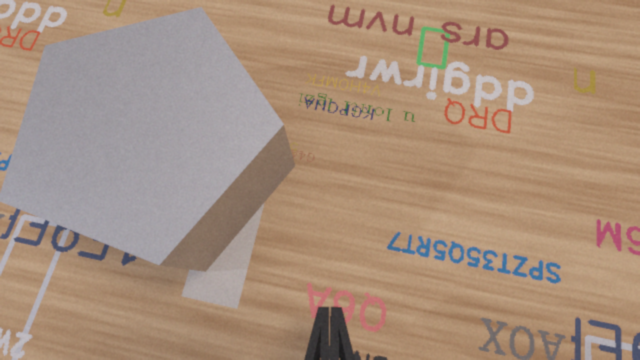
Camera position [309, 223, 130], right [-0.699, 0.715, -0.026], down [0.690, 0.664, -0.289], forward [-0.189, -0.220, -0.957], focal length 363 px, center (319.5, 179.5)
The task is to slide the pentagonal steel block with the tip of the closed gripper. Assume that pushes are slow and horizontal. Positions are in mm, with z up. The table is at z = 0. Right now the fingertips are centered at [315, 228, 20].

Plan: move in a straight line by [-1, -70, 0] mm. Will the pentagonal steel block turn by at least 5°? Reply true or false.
false

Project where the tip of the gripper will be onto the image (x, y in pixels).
[178, 156]
